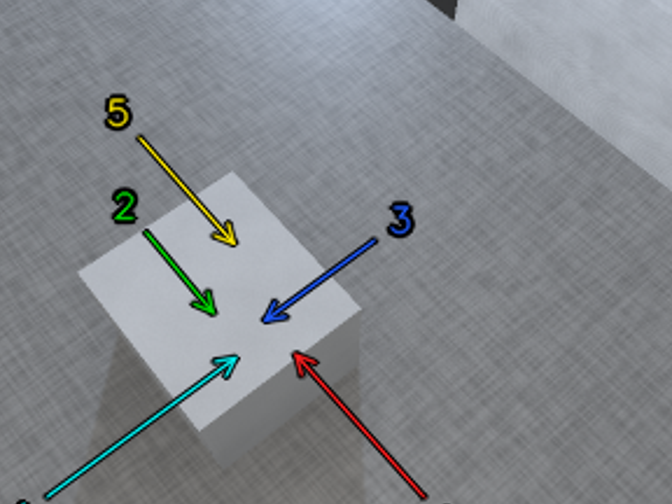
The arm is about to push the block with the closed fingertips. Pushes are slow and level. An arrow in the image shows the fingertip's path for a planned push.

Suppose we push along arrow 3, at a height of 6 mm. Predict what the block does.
It slides along with almost no turn.
